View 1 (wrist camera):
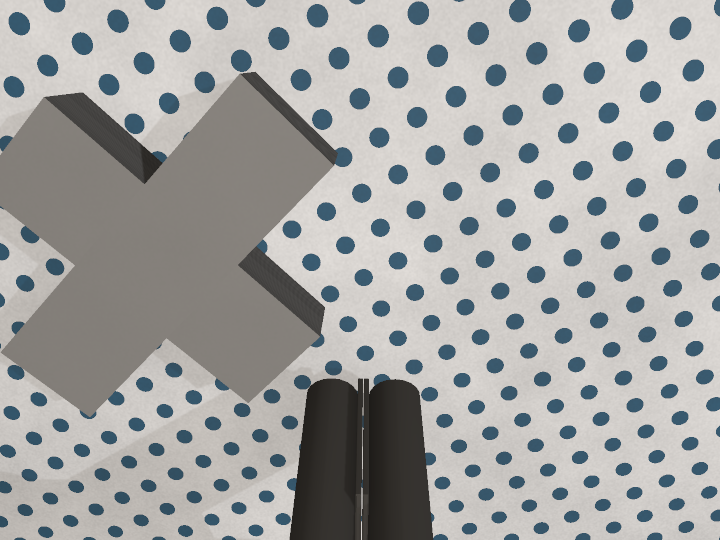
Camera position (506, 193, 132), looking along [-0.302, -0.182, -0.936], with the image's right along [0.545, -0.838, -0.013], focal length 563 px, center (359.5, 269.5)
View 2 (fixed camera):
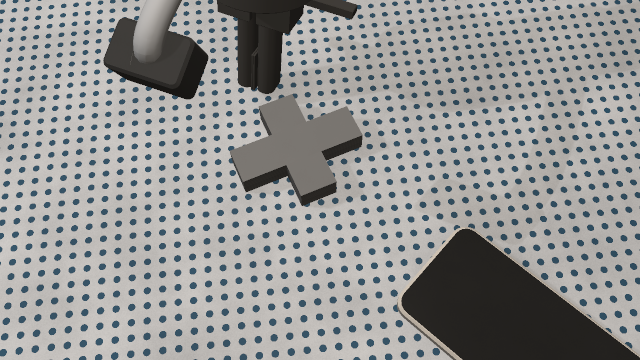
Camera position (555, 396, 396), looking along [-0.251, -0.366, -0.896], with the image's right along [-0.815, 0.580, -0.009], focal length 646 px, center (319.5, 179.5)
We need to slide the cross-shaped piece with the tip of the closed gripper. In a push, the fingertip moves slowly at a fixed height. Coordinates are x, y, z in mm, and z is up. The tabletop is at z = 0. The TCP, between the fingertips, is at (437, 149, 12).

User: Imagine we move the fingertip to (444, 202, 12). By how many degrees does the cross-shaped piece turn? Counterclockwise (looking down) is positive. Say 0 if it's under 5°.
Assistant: 0
